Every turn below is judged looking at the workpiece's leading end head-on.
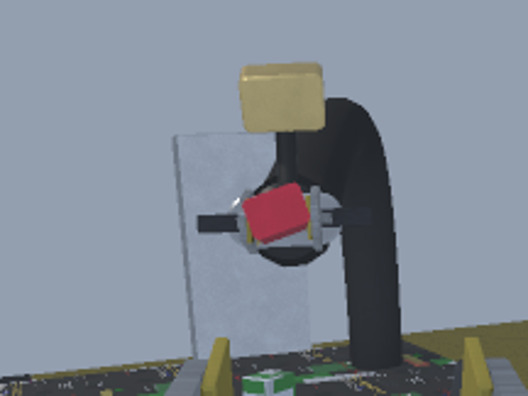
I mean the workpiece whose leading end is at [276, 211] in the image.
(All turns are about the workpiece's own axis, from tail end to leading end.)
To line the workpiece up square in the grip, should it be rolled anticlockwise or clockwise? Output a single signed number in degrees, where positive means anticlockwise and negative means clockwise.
-17
